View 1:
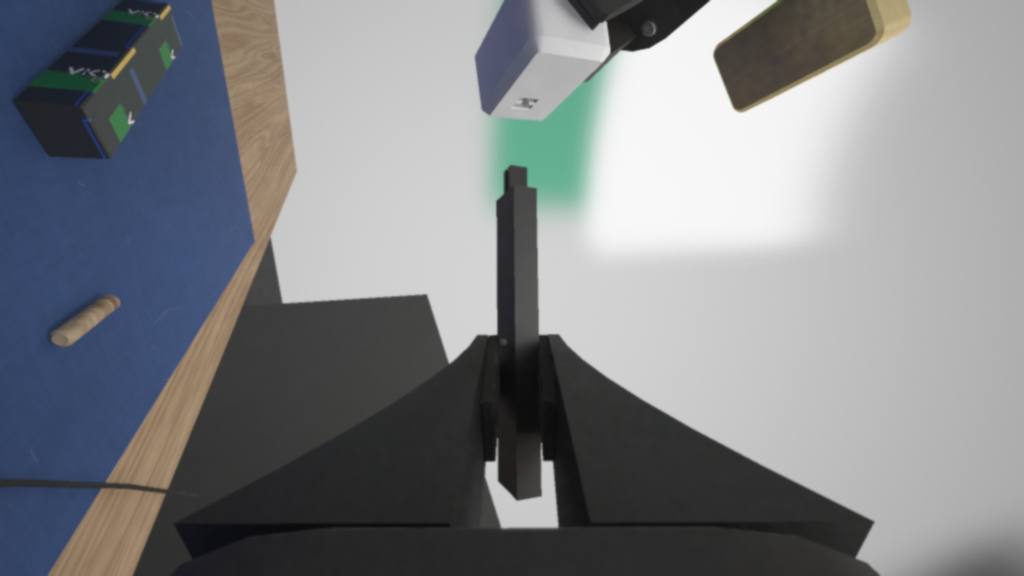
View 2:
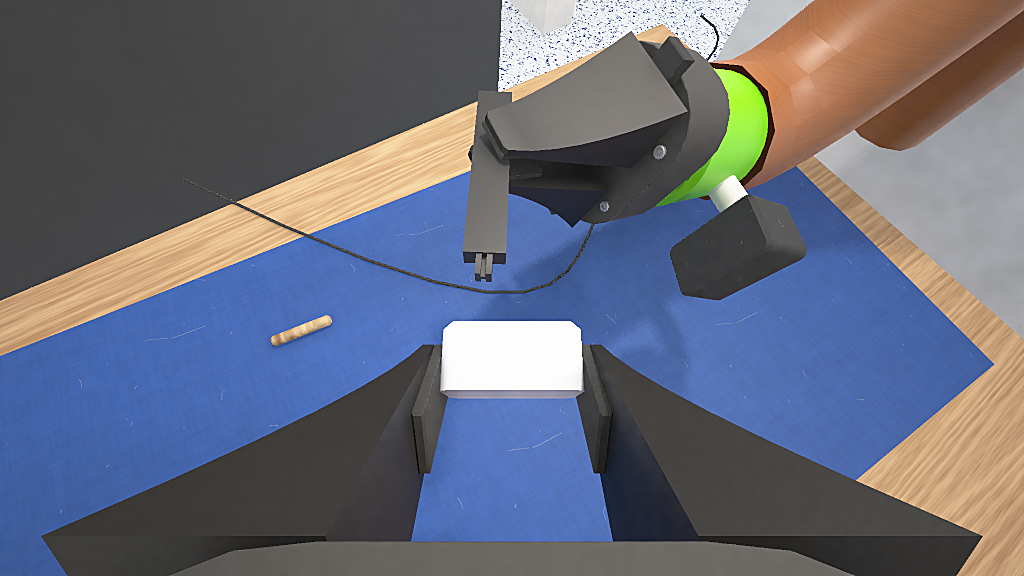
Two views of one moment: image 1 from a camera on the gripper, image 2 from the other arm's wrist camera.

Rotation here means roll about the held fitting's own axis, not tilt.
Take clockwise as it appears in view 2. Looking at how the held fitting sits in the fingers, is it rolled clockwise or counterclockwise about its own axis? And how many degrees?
Counterclockwise, 23°

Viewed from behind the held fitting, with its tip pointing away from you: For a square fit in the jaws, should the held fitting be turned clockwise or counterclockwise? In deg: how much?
Counterclockwise, 23°

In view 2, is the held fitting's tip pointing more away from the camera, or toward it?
Toward

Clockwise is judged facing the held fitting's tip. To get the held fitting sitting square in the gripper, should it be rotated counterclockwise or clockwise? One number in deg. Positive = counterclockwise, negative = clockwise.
-23
